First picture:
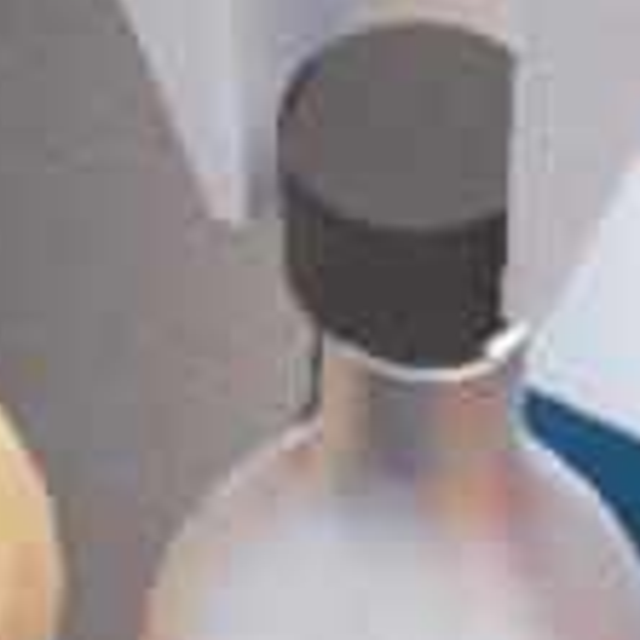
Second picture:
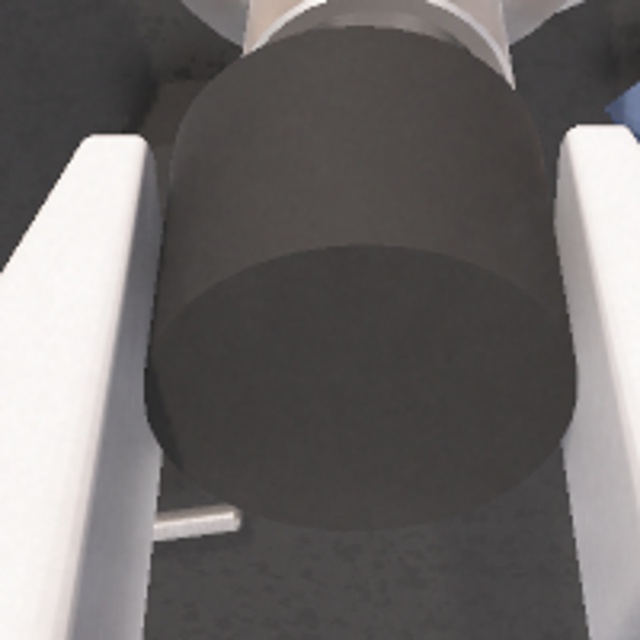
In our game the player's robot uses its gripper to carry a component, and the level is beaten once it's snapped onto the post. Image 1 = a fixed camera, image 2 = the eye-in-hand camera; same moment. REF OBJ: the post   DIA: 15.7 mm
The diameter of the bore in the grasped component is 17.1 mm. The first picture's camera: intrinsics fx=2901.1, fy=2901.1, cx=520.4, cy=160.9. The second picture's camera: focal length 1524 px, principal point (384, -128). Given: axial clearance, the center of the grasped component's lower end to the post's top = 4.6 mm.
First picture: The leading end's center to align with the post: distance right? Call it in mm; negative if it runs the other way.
1
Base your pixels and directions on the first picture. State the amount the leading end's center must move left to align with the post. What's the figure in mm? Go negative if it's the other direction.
-1
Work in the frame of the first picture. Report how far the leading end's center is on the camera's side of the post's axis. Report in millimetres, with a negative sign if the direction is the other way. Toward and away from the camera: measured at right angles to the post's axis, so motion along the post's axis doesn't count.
0
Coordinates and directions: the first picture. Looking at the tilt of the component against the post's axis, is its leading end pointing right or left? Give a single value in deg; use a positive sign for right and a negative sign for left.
2
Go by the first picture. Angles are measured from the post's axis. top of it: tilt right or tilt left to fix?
right
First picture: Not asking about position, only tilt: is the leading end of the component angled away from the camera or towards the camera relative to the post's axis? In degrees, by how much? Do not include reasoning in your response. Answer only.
7 deg away
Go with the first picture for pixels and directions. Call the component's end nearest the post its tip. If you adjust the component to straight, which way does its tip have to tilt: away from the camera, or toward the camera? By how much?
Toward the camera, 7 degrees
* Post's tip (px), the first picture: (428, 301)
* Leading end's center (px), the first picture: (416, 257)
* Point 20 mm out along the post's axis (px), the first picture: (442, 98)
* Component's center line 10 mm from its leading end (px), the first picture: (417, 168)
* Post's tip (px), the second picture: (376, 109)
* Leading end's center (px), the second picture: (357, 166)
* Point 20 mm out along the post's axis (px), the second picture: (377, 365)
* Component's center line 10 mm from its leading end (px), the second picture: (360, 312)
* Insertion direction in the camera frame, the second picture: [-0.01, -0.42, 0.91]
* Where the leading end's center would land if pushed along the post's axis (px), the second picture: (358, 118)
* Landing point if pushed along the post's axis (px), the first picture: (413, 301)
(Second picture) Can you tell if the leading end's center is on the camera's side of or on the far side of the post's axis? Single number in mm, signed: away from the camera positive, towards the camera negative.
1
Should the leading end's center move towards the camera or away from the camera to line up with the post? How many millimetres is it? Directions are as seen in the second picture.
1 mm towards
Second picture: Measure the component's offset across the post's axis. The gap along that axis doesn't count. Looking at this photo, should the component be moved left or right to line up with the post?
It should be moved right.
